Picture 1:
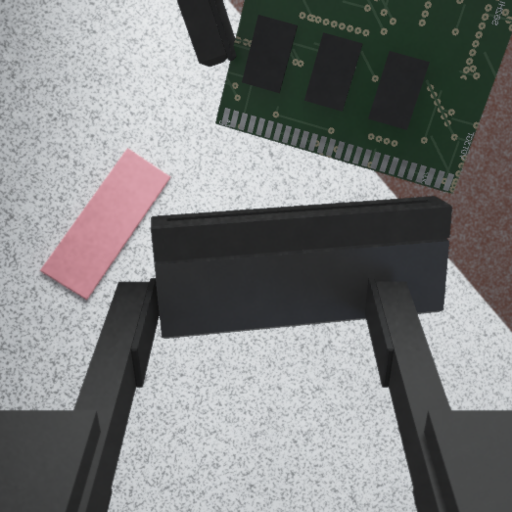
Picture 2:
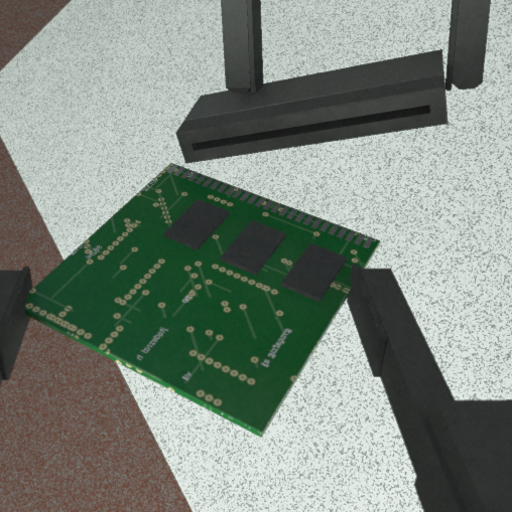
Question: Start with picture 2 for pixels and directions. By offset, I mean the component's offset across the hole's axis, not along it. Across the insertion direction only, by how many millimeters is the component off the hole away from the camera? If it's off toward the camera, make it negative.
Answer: +16.1 mm
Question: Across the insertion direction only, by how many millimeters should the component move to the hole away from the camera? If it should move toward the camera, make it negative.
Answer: -16.1 mm
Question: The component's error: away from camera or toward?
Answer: Away from the camera.
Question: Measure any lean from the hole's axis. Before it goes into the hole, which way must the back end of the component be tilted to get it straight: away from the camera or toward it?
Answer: The back end must be tilted 9° toward the camera.
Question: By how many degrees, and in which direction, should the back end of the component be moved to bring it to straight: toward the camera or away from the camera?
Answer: 9°, toward the camera
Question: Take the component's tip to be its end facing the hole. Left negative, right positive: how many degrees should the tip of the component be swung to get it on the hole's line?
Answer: -15°
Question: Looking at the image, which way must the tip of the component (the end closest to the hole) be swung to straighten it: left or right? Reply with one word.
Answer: left
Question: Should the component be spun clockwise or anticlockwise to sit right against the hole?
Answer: anticlockwise
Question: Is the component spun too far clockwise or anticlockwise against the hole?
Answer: clockwise
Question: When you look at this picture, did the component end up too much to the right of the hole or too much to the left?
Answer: left
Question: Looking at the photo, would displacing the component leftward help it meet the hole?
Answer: No
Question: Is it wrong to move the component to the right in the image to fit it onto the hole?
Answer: No
